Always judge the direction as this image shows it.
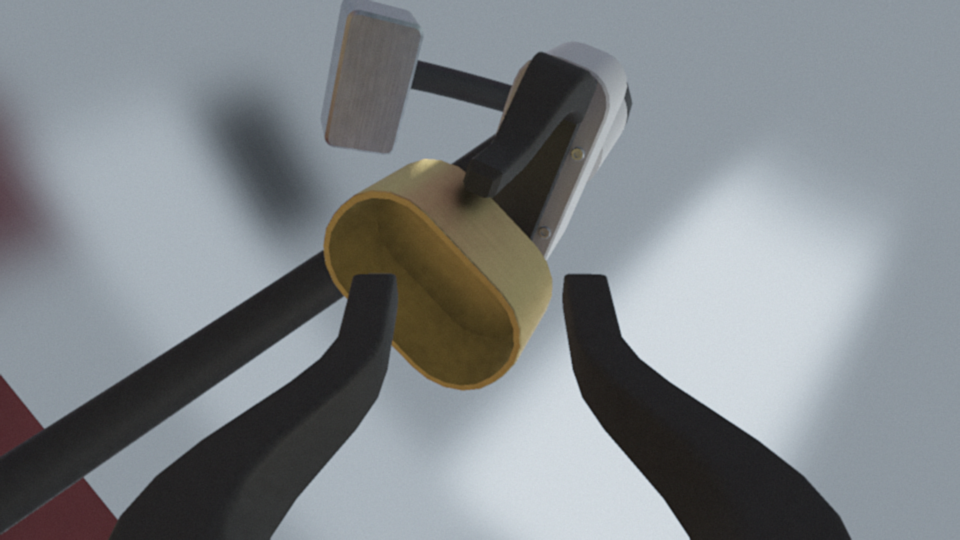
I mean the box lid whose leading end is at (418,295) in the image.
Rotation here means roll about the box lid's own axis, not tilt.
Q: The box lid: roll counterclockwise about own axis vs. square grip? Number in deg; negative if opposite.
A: -24
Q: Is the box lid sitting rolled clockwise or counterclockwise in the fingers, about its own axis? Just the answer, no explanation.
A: clockwise
